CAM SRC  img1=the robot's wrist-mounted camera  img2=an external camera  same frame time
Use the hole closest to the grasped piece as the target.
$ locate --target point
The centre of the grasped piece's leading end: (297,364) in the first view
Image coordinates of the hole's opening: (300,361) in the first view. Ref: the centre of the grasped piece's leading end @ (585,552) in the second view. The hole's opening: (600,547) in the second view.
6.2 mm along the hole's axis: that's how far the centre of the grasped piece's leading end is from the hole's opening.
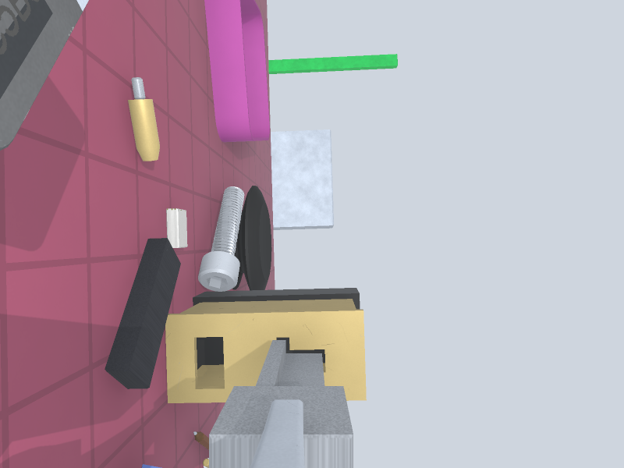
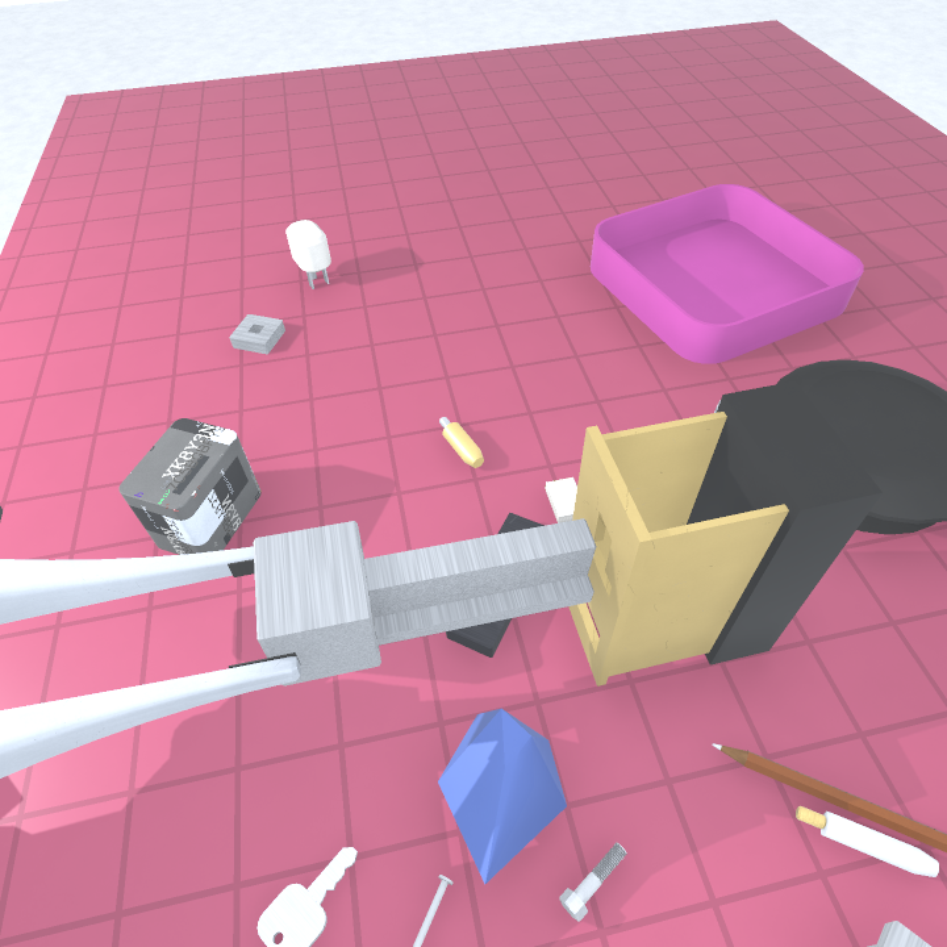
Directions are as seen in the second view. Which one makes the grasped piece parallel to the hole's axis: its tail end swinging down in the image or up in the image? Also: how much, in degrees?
1 degree down
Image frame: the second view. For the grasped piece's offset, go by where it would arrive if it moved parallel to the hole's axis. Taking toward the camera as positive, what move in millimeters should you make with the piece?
2 mm
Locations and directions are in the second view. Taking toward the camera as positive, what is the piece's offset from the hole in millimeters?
-2 mm
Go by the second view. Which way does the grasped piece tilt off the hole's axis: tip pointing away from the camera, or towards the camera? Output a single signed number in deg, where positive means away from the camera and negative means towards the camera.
2
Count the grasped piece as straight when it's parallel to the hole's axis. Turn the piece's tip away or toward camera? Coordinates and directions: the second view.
toward
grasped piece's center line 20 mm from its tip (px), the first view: (296,376)
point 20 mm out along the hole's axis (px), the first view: (298,372)
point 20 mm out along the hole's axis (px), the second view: (553,557)
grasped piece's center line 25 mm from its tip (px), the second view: (526,563)
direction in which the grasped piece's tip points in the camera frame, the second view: [0.97, -0.16, 0.16]
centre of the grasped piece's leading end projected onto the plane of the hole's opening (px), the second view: (600,549)
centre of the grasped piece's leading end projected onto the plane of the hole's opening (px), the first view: (298,361)
